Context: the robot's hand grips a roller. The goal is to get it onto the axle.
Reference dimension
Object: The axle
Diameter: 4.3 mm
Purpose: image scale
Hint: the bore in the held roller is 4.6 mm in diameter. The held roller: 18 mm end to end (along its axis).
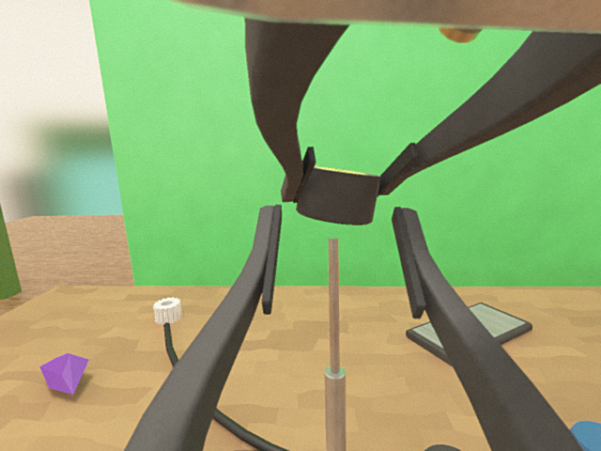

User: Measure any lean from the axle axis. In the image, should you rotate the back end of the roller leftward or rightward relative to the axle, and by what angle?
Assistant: Leftward, 9°

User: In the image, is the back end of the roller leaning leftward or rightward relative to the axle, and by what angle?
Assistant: Rightward, 9°

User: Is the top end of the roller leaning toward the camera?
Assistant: No
